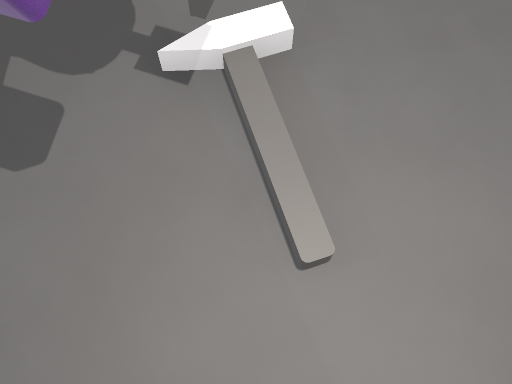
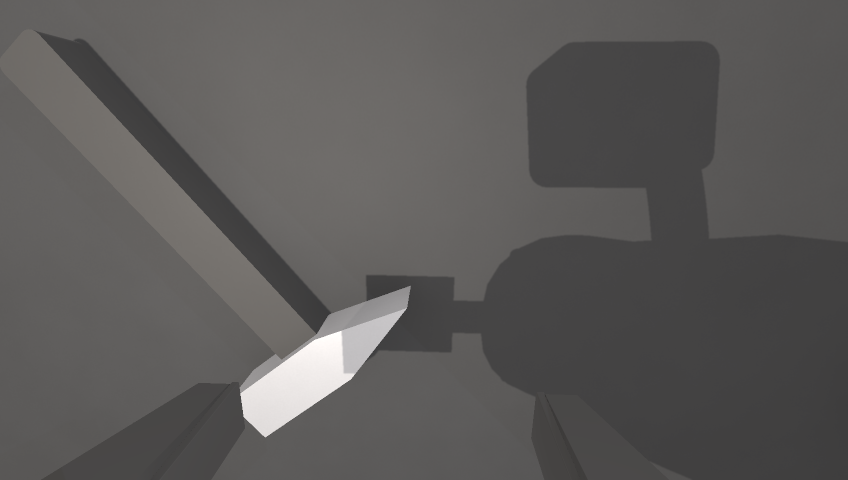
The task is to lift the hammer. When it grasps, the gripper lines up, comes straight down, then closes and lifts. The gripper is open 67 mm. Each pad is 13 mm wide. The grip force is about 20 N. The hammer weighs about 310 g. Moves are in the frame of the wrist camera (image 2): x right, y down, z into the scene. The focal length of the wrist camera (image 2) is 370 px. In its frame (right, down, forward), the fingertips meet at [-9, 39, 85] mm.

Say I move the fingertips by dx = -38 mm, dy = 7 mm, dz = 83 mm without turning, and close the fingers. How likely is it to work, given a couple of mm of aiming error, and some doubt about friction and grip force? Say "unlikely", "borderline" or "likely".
borderline

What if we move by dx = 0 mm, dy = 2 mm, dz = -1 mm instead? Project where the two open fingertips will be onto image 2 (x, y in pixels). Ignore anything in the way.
[240, 416] and [534, 426]

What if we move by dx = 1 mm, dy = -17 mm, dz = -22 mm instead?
[189, 360] and [577, 372]

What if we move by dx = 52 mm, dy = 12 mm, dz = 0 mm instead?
[466, 455] and [761, 466]

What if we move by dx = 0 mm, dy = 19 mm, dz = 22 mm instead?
[279, 438] and [510, 447]

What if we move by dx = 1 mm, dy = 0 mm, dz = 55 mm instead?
[316, 340] and [493, 346]

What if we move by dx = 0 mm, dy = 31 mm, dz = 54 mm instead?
[313, 422] and [490, 428]

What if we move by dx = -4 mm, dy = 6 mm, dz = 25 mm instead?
[271, 387] and [495, 394]
